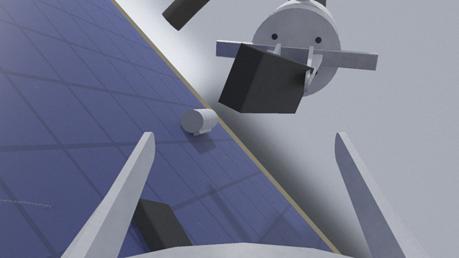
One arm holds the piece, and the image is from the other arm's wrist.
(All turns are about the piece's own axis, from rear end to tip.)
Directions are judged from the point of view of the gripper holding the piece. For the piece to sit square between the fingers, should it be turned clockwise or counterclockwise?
Clockwise

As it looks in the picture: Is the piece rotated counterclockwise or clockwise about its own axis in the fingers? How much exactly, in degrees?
18° clockwise

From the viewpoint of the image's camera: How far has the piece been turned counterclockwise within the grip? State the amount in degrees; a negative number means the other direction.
-18

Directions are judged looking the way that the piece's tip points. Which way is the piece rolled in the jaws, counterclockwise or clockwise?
Counterclockwise
